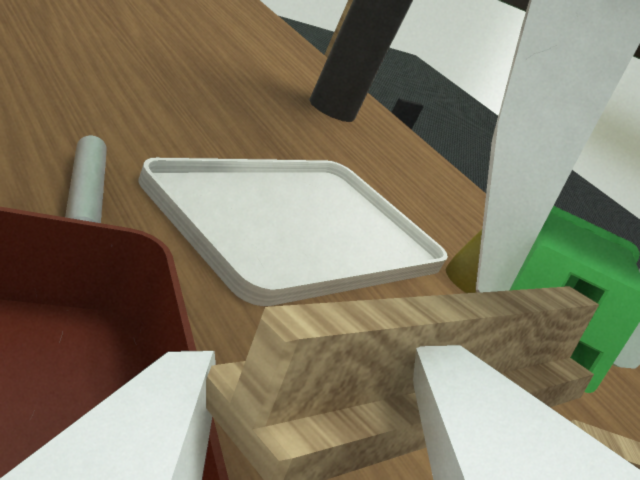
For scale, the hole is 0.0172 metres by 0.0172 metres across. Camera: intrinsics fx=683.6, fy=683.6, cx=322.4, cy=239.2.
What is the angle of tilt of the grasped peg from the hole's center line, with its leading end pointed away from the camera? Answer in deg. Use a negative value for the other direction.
15
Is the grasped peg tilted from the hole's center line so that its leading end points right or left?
right
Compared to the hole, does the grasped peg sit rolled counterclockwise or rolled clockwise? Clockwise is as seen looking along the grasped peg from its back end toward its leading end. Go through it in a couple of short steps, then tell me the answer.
Across its leading end, its midline runs from (547, 366) to (583, 299)
Matched to the hole, that would run from (546, 365) to (585, 300)
So it's rolled about 2° counterclockwise
So: counterclockwise
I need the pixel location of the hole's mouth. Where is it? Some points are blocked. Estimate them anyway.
(565, 320)
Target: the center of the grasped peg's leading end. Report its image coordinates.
(565, 333)
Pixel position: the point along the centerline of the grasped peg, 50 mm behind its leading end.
(393, 362)
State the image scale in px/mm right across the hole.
5.4
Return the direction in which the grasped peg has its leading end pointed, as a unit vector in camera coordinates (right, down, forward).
[0.71, 0.02, 0.70]
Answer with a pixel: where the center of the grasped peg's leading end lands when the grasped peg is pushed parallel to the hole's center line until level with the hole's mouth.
(565, 321)
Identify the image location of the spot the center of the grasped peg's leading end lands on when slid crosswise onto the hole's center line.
(566, 332)
